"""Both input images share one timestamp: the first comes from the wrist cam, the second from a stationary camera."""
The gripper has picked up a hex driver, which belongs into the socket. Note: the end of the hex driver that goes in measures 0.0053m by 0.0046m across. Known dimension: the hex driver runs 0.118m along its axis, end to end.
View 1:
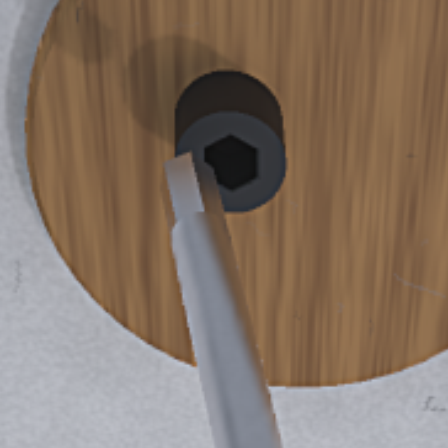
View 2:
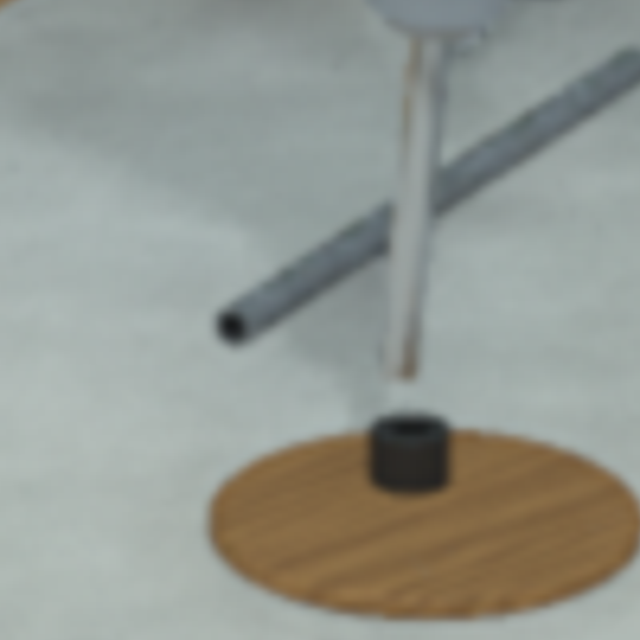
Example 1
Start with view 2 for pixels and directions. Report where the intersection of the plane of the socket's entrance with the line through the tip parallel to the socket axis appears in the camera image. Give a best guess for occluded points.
(398, 414)

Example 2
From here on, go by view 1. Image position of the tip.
(186, 176)

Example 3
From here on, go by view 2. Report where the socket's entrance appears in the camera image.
(410, 427)

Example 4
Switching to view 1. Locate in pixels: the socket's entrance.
(231, 163)

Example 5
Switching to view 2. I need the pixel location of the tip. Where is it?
(398, 374)

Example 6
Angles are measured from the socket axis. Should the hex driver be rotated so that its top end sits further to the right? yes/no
no

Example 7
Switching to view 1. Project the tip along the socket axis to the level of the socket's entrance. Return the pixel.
(185, 142)

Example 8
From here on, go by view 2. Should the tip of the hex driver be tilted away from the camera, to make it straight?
No

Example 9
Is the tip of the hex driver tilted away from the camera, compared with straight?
Yes

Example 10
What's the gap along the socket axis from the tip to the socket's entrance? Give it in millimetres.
6 mm

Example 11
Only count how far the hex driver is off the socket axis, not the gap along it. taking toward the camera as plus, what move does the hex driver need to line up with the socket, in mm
+4 mm

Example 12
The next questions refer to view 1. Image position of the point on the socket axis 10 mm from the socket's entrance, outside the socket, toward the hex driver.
(234, 224)

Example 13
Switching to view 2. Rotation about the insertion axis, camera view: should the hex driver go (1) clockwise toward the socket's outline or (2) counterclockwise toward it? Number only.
2

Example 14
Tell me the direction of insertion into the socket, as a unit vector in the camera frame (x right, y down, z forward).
[0.05, 0.93, 0.37]

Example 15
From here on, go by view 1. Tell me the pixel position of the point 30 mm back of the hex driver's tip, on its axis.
(232, 378)

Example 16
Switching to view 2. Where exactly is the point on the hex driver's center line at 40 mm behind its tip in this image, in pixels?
(426, 93)

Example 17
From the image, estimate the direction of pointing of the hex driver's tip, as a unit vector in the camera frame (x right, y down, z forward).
[-0.03, 0.90, 0.45]

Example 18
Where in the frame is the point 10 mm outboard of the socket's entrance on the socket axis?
(410, 356)
